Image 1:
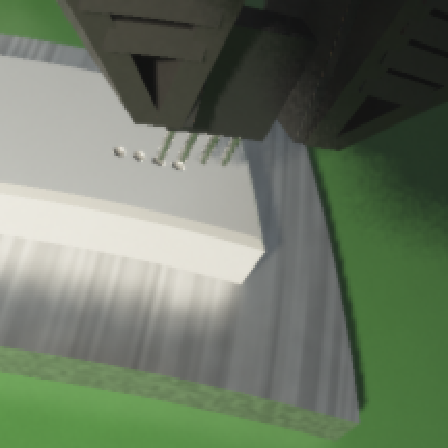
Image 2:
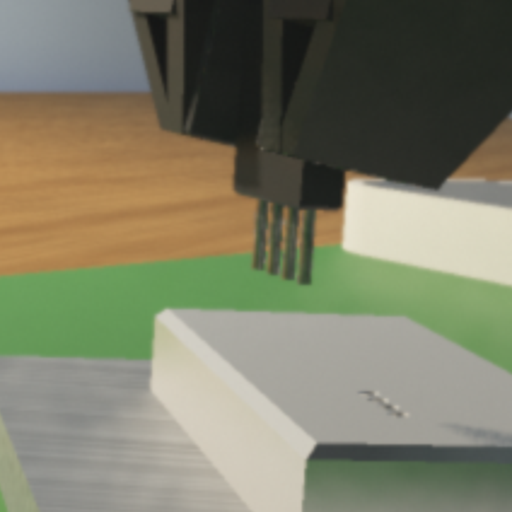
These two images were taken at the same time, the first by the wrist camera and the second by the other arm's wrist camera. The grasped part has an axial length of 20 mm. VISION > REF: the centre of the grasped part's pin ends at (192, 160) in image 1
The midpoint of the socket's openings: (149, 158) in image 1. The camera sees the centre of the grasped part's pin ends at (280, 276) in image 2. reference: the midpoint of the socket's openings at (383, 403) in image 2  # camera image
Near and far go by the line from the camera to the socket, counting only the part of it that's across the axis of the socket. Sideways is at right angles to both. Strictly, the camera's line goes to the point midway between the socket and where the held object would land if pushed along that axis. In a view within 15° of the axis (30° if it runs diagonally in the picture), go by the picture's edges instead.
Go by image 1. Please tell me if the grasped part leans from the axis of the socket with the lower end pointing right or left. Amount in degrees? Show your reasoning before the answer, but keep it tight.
Lower end at (192, 160)
20 mm back along its center line: (259, 19)
If it were straight, that would be at (259, 19)
The difference has a component of 0.0 px right
At about 11.68 px/mm, that's 0.0 / 11.68 = 0.0 mm
Its tail end leans asin(0.0 / 20) = 0° that way
Answer: 0°
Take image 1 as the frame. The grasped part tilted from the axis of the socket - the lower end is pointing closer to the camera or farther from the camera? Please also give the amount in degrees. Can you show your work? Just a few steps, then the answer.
If it were straight, the grasped part would be seen about 51° from end-on
It's seen about 51° from end-on
Its tail end leans 51 - 51 = 0°
Answer: 0°
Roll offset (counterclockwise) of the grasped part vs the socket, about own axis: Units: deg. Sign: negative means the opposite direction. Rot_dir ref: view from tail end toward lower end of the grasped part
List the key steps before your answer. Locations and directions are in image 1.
Across its lower end, its midline runs from (156, 157) to (226, 163)
Matched to the socket, that would run from (154, 150) to (228, 170)
So it's rolled about 13° counterclockwise
Answer: 13
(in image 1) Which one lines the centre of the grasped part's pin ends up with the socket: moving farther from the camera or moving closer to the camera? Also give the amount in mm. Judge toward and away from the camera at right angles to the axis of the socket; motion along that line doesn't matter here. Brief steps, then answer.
Image 1: lower end at (192, 160), socket at (149, 158)
Image 2: lower end at (280, 276), socket at (383, 403)
Let g be the gap along the axis, d the offset away from image 1's camera, and s the offset to the right in image 1
s ≈ 4.5 mm
In image 1 it looks 2.0 mm out along the axis: 0.76 g + 0.65 d - 0.02 s = 2.0
In image 2 it looks -8.4 mm across the axis (right is positive): 1.0 d - 0.05 s = -8.4
Solving: g = 9.7 mm, d = -8.2 mm
Answer: 8.2 mm farther
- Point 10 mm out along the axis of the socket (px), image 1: (172, 101)
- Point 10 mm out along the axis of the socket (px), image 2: (393, 275)
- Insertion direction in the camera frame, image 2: [-0.07, 0.99, 0.15]
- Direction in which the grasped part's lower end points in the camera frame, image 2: [-0.07, 0.99, 0.15]
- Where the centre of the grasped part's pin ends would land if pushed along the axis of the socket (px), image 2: (271, 404)
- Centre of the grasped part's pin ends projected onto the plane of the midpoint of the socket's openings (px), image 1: (164, 214)
